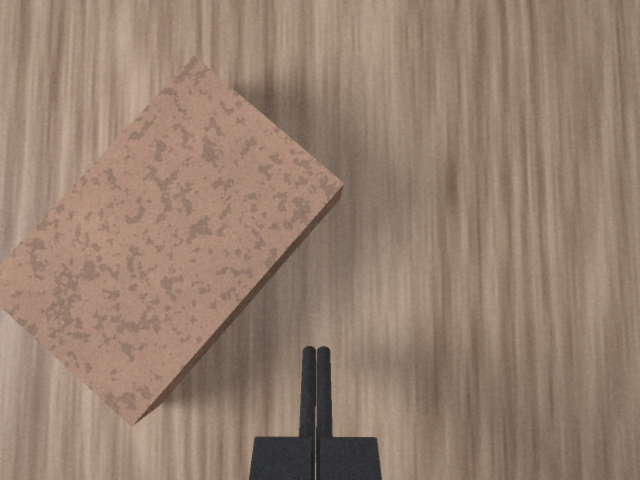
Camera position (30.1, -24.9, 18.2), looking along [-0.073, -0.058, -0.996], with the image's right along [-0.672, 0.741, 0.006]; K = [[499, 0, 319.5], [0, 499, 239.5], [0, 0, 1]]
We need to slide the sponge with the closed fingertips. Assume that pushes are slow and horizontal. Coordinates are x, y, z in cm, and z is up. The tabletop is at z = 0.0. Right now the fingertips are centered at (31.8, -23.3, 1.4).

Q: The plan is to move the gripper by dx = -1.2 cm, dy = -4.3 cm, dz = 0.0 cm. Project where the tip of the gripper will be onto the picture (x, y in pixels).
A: (245, 246)

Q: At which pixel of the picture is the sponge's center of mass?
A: (176, 238)

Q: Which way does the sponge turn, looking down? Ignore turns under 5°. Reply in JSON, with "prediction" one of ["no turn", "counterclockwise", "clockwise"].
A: {"prediction": "counterclockwise"}
